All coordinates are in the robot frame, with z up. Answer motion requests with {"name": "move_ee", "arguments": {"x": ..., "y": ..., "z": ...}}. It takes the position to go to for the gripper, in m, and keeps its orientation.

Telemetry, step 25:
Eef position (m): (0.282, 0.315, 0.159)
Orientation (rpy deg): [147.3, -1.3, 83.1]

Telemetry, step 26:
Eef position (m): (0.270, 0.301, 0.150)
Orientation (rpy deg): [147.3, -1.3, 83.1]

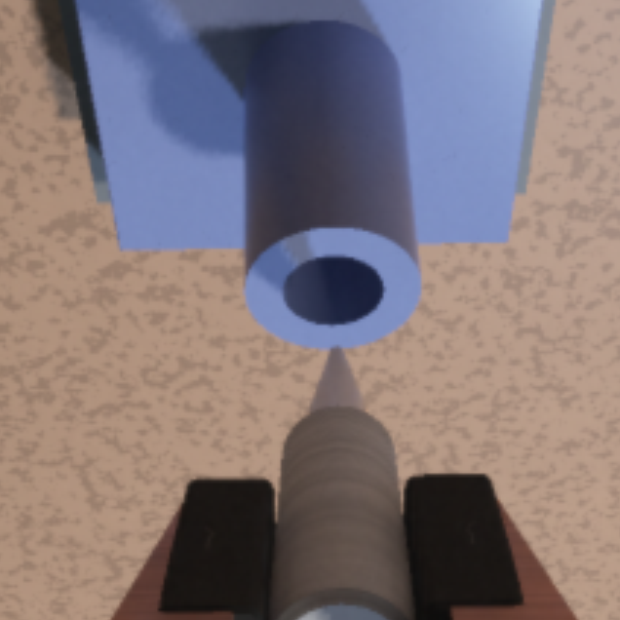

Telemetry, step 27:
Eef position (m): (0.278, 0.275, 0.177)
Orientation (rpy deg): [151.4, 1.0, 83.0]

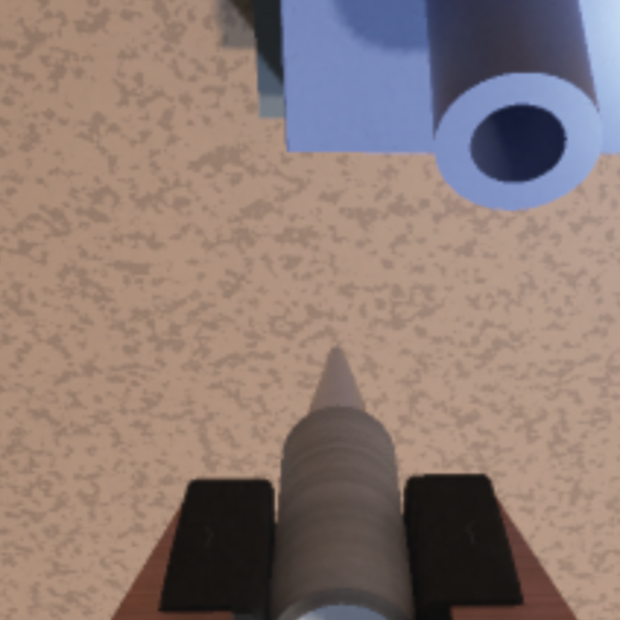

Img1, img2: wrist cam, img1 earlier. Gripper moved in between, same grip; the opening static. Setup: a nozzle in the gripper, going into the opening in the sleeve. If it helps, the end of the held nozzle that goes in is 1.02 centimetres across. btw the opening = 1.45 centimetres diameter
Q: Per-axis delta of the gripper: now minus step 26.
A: (0.008, -0.026, 0.027)
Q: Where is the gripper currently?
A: (0.278, 0.275, 0.177)
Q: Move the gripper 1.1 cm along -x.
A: {"name": "move_ee", "arguments": {"x": 0.267, "y": 0.275, "z": 0.177}}
